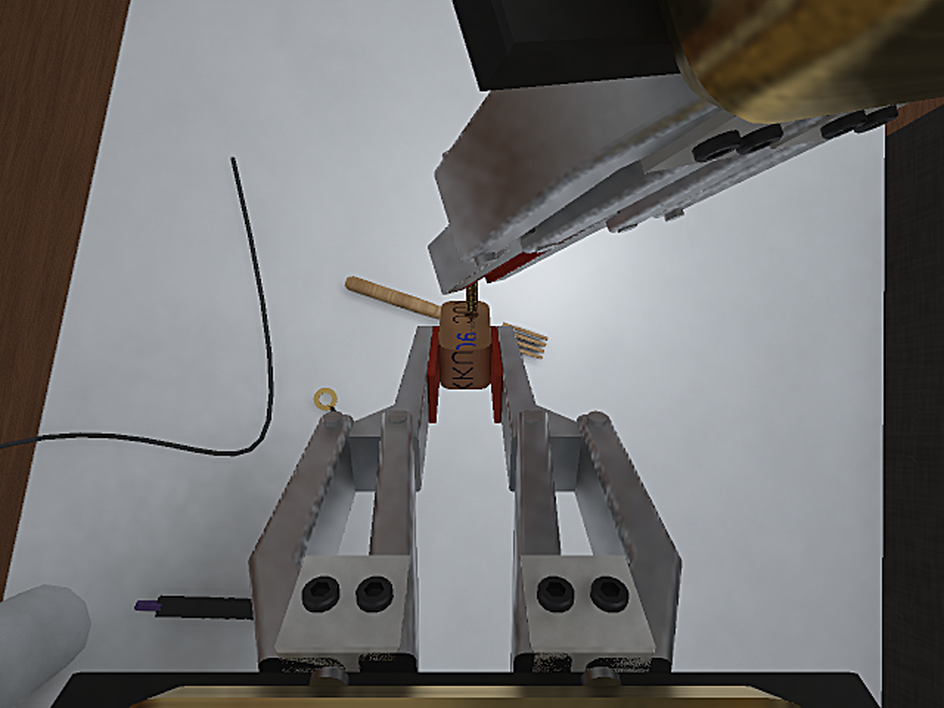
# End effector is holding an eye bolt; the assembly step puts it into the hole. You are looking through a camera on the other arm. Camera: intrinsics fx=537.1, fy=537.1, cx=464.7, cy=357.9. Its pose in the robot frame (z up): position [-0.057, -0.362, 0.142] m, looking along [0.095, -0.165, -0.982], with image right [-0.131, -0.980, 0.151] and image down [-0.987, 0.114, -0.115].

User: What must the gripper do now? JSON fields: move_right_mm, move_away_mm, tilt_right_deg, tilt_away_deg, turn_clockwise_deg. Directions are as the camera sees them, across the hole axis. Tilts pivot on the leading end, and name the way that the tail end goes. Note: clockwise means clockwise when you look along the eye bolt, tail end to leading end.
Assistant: {"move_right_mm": -0.2, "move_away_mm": 0.1, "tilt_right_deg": 0, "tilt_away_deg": 0, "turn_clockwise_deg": 0}
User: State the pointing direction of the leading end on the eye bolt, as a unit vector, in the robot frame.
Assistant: [-0.76, 0.00, -0.65]
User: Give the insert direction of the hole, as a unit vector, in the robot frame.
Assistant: [-0.76, 0.00, -0.65]
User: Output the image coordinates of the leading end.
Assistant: (471, 310)
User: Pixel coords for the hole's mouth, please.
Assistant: (471, 314)
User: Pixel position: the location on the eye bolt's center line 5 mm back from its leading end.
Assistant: (471, 297)
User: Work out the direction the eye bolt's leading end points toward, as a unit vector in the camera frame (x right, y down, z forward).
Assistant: [0.00, 0.82, 0.57]
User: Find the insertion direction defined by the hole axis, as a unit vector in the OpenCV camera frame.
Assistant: [0.00, 0.82, 0.57]
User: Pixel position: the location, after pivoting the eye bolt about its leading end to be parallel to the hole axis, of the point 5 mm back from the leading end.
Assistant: (472, 297)
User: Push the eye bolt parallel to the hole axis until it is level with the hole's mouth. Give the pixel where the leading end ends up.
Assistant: (471, 314)
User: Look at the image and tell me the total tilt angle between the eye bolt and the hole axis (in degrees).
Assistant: 0.2
